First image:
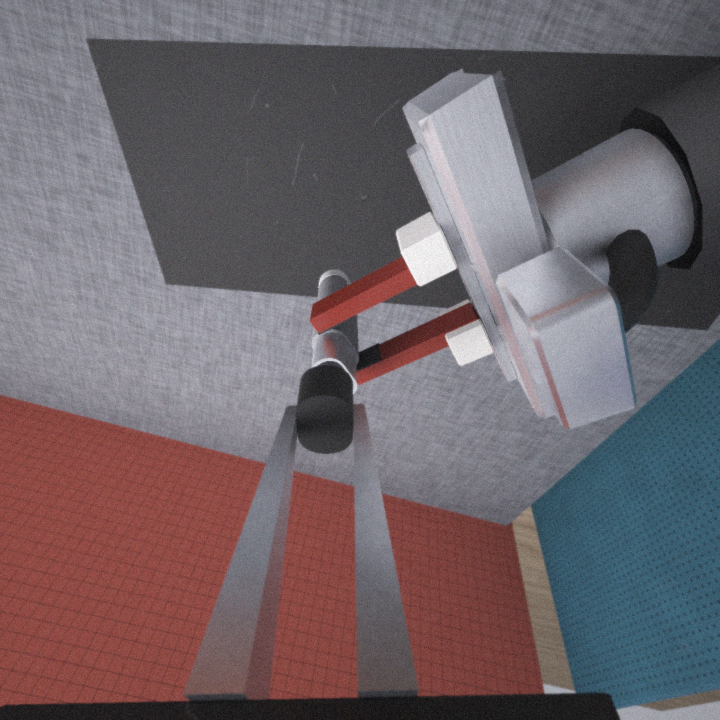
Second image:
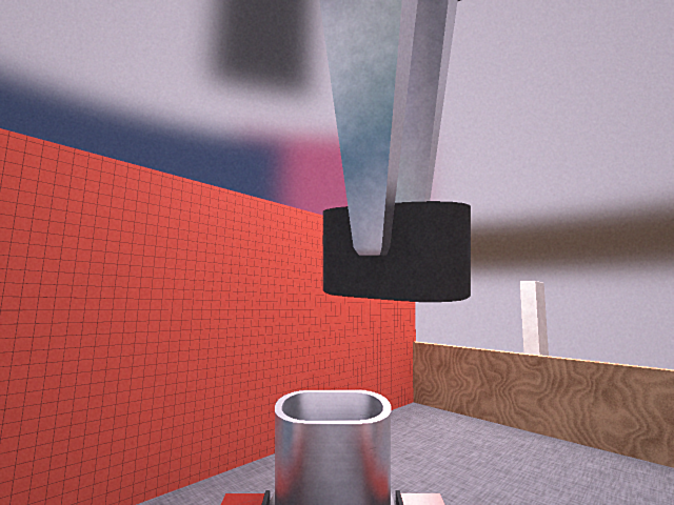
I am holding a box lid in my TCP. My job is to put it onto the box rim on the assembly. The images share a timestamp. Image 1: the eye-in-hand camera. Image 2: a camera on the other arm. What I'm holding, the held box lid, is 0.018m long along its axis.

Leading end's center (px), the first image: (327, 394)
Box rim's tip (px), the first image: (334, 379)
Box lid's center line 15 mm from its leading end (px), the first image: (325, 421)
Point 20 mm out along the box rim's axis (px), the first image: (333, 408)
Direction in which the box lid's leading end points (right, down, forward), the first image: [-0.01, -0.60, 0.80]
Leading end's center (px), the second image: (392, 293)
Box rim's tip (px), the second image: (332, 404)
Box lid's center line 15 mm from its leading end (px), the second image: (393, 222)
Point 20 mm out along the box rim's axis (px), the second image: (332, 317)
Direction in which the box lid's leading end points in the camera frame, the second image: [0.00, 1.00, 0.01]
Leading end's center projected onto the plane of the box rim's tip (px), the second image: (392, 415)
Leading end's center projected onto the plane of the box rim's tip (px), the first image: (329, 356)
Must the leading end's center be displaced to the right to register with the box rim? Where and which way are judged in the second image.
No
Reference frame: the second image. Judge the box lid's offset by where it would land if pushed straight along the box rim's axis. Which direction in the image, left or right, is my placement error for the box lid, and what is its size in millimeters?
Right, 13 mm
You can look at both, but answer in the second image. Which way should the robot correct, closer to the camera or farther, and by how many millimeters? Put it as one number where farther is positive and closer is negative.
+4 mm
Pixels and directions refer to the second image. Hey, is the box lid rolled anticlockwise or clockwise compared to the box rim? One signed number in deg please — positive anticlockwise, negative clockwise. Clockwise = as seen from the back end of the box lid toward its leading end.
-31
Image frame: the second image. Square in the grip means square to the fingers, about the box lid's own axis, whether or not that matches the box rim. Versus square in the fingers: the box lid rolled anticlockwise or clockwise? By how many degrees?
Clockwise, 2°
